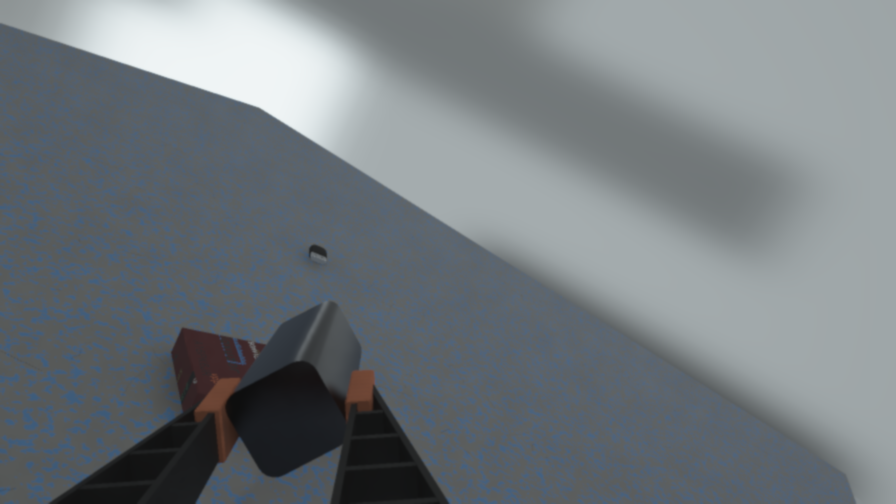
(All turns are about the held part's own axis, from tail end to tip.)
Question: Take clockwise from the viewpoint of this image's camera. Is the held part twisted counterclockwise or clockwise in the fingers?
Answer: counterclockwise

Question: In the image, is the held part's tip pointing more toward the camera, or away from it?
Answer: away
